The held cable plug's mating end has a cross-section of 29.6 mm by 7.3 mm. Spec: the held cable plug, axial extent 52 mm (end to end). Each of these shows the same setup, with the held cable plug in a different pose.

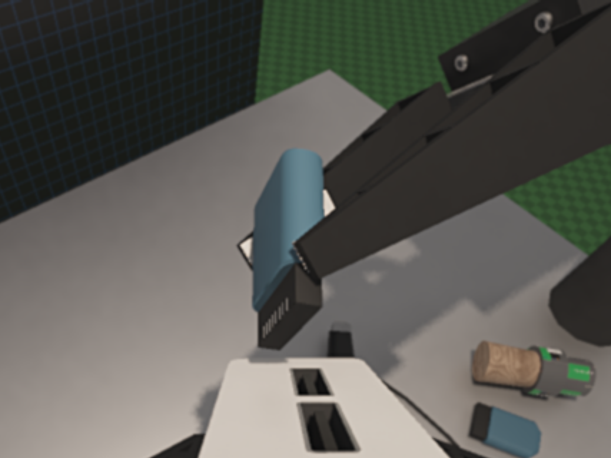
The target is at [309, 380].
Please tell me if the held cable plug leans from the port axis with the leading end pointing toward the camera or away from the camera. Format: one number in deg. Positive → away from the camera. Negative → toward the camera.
-33
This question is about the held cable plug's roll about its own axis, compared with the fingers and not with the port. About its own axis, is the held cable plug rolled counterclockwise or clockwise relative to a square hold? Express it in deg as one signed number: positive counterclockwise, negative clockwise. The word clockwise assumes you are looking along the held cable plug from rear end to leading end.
-3
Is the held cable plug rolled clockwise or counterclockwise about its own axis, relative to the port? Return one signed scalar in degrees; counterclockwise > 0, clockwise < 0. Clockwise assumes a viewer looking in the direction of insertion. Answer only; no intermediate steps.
19

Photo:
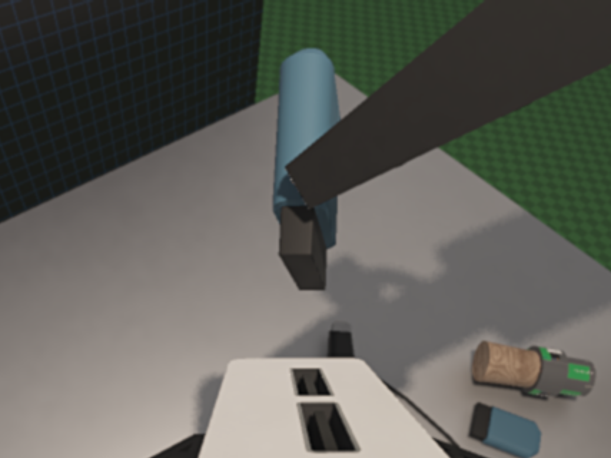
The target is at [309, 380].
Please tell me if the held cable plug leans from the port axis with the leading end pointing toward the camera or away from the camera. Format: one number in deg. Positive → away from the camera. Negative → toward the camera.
-19
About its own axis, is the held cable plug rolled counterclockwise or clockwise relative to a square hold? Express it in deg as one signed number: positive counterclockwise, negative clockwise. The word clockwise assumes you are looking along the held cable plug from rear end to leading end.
-12
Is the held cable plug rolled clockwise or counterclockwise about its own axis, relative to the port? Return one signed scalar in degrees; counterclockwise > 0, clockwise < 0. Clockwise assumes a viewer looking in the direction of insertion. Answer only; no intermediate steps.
-13

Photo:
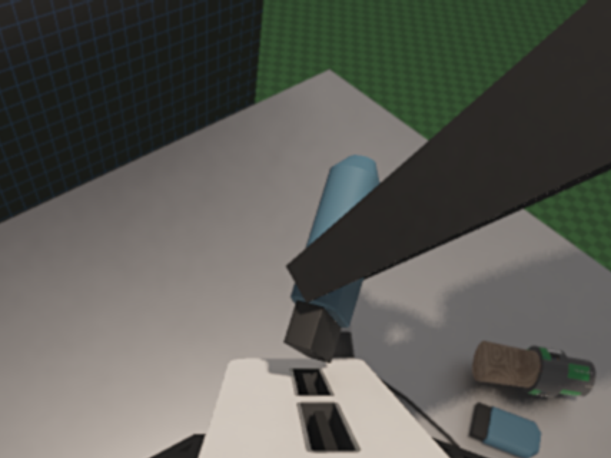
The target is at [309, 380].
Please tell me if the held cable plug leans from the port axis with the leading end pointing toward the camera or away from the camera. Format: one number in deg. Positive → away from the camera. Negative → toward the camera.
-15
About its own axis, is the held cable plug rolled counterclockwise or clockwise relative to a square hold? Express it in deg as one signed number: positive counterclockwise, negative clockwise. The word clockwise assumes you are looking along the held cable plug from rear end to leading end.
-2
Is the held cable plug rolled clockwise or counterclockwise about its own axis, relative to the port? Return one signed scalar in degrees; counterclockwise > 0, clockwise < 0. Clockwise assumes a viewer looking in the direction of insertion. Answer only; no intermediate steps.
-19

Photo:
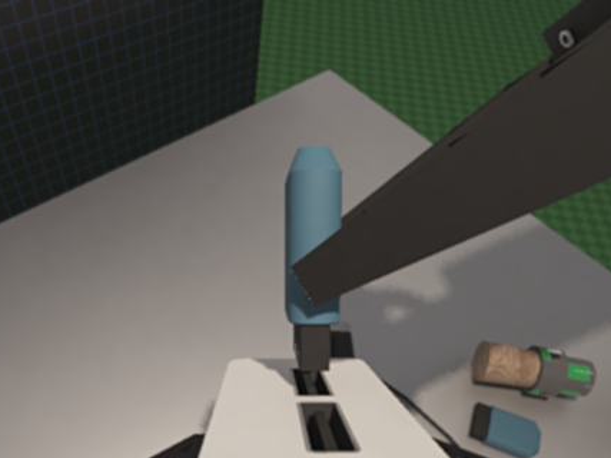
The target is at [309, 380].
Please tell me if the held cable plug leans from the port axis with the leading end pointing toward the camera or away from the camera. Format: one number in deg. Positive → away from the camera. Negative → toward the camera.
0
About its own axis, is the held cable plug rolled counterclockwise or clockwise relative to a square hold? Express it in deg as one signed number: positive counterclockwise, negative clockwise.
0
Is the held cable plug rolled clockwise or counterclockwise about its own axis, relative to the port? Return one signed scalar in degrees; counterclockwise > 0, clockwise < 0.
0

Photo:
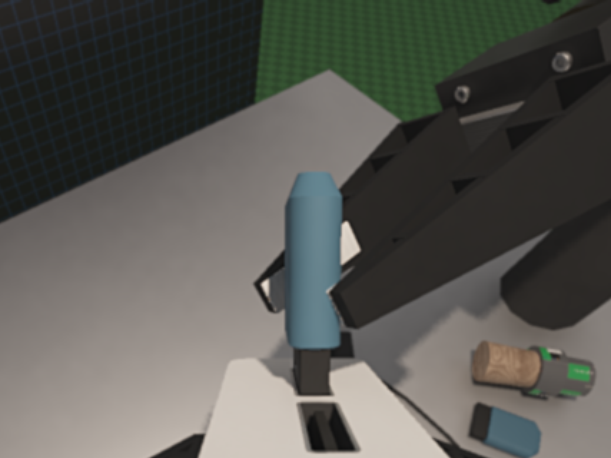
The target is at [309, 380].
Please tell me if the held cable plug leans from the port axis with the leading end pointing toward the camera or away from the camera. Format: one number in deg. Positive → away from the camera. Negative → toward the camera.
0
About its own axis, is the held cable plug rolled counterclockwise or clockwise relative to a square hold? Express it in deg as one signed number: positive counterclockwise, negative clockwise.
-29
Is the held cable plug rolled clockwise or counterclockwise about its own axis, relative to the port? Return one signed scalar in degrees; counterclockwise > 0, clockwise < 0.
0

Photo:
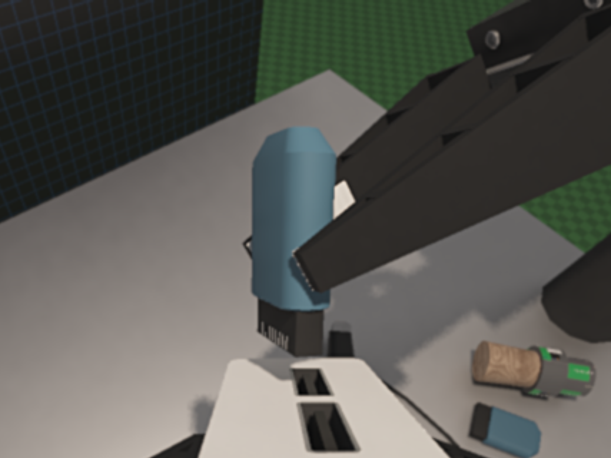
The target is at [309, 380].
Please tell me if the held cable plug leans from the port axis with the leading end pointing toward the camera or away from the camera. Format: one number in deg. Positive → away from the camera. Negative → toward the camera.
4
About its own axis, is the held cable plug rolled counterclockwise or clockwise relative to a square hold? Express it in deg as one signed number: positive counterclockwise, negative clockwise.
0
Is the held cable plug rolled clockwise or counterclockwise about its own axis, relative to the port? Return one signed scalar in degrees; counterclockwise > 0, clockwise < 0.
19

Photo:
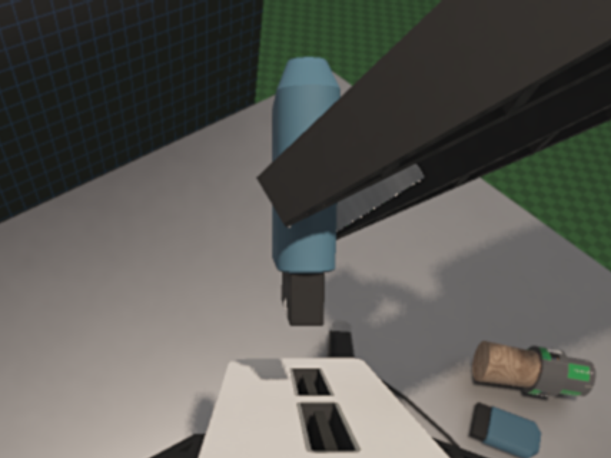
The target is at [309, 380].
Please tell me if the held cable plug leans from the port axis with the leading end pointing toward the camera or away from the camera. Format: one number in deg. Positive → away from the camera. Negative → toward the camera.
5
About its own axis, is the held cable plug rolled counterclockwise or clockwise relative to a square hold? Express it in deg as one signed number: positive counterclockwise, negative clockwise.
12
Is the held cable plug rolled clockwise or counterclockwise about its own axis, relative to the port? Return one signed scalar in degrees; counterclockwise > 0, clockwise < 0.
2

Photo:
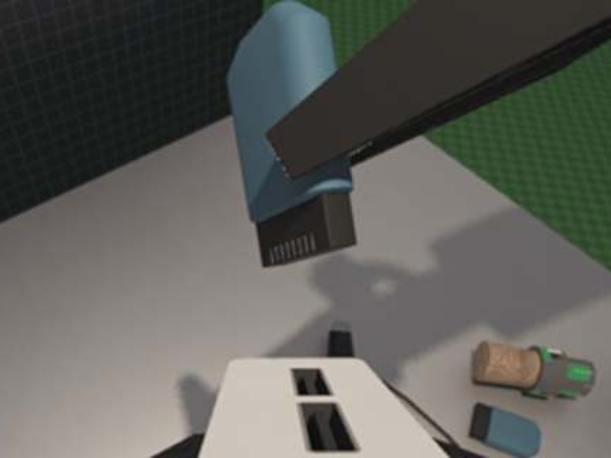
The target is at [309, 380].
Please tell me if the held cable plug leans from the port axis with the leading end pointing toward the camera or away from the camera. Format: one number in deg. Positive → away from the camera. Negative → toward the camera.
-5
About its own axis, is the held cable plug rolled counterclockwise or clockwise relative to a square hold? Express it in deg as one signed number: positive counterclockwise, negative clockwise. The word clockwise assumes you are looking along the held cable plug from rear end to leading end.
30
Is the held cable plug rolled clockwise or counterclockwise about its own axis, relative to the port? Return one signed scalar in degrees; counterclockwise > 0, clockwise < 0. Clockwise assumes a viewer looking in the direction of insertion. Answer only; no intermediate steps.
30
